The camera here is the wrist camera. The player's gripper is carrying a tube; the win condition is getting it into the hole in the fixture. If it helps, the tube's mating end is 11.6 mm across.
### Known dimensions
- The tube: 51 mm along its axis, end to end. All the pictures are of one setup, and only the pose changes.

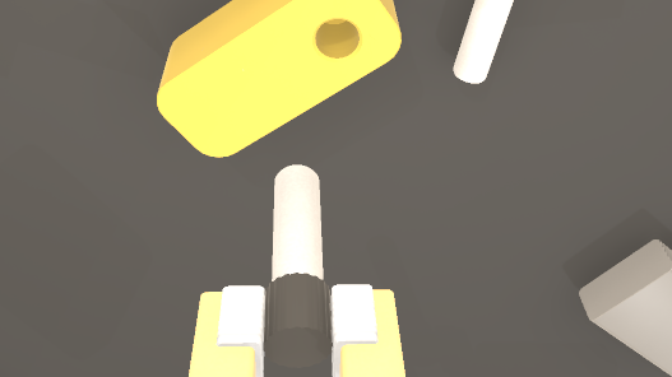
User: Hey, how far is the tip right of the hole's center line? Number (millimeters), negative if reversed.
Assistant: -12.7

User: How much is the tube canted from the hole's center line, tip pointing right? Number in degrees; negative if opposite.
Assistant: 0

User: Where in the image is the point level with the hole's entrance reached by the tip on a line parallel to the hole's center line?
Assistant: [297, 94]

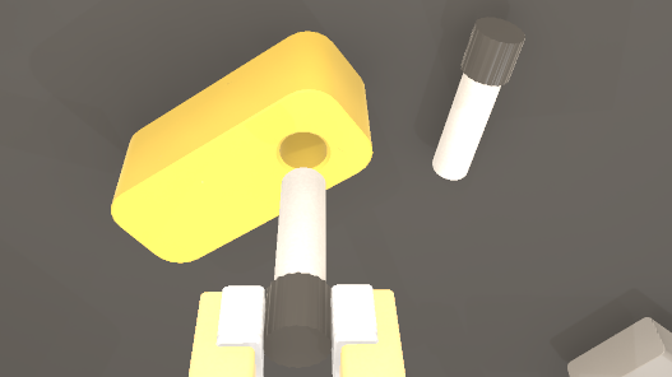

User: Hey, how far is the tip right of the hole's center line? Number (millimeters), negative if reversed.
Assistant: 0.1

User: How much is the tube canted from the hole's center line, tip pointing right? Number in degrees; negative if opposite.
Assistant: 2

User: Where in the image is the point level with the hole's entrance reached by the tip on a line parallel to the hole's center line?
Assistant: [303, 158]

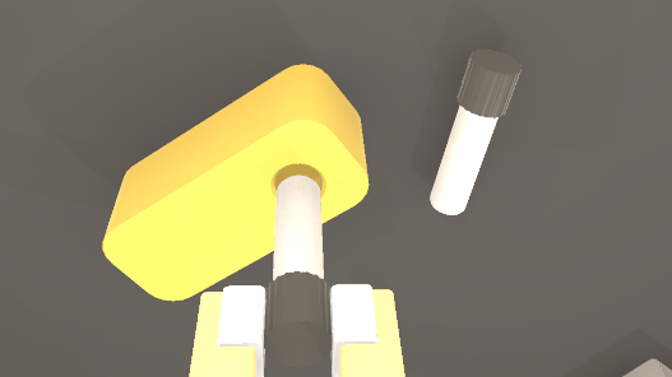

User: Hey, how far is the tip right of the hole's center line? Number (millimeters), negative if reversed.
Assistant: 0.0

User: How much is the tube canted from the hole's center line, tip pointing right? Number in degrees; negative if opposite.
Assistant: 0

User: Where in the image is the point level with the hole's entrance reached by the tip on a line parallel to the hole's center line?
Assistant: [298, 185]

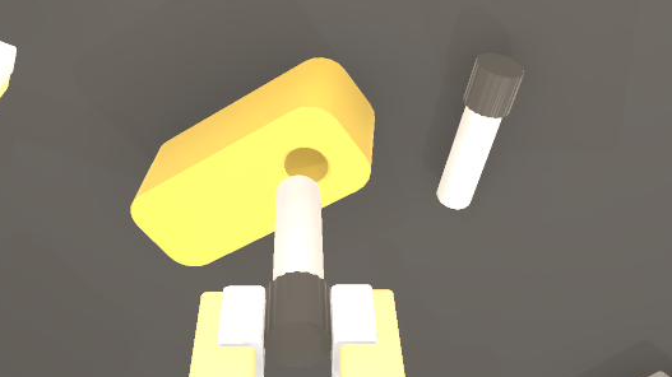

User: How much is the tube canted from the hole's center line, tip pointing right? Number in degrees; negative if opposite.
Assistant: -7

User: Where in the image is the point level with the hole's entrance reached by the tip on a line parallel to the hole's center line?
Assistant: [307, 150]

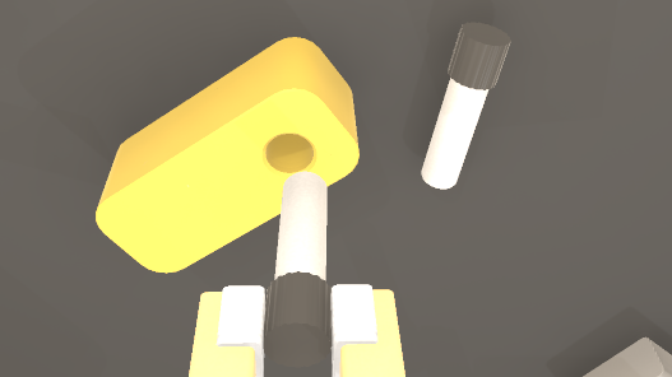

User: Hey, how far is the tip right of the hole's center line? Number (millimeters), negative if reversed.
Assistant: 4.2

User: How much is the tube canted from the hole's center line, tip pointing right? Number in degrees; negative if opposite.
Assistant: 2

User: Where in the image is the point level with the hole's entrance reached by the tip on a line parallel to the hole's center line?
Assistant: [305, 168]

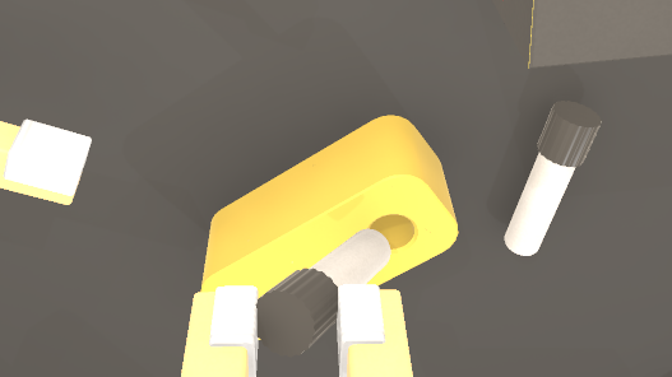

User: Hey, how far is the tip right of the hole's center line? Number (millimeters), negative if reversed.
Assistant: -6.0

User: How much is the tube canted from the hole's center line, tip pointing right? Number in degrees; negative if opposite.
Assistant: 22

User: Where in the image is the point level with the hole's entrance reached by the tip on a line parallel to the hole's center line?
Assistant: [369, 230]

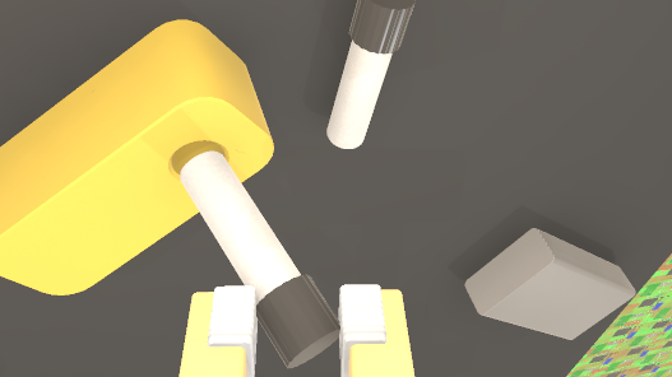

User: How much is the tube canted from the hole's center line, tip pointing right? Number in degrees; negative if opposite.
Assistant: -16

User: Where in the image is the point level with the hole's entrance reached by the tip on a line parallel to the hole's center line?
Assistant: [197, 156]
